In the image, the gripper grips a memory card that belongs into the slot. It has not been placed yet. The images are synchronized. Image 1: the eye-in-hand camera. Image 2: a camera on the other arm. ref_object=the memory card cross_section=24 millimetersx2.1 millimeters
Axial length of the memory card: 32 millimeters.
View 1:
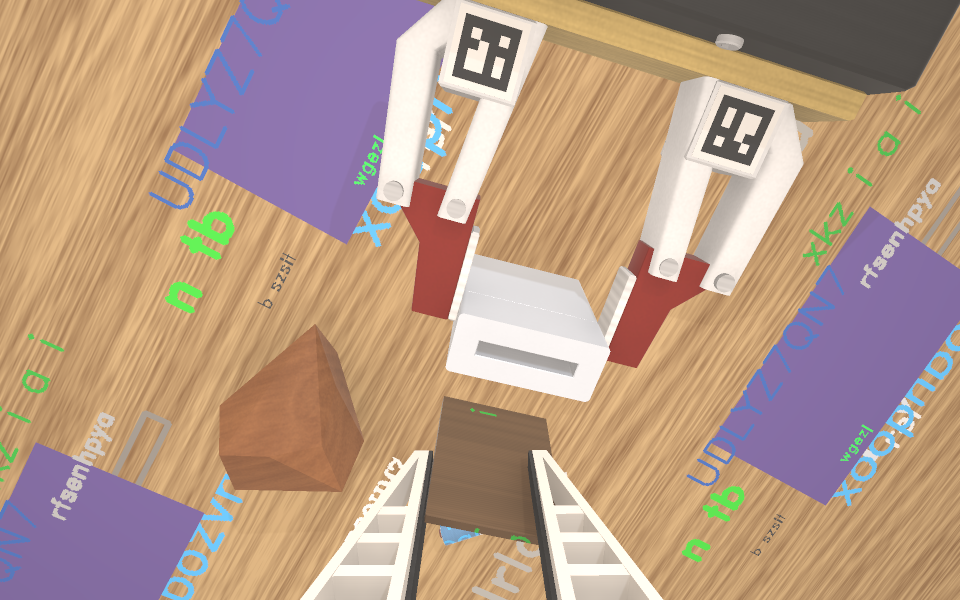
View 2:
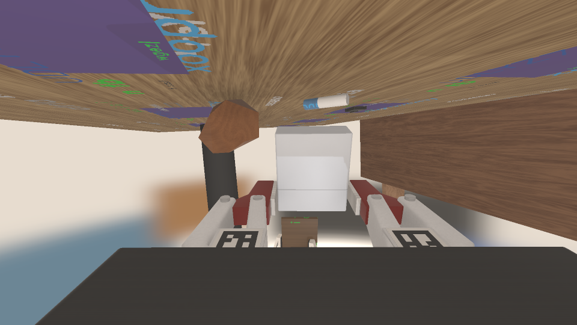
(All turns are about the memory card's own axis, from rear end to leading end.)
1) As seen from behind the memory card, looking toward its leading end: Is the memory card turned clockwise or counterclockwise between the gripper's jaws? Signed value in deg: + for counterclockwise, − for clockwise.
-14.5
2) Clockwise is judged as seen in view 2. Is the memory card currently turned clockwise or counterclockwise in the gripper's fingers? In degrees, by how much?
counterclockwise, 14.5°
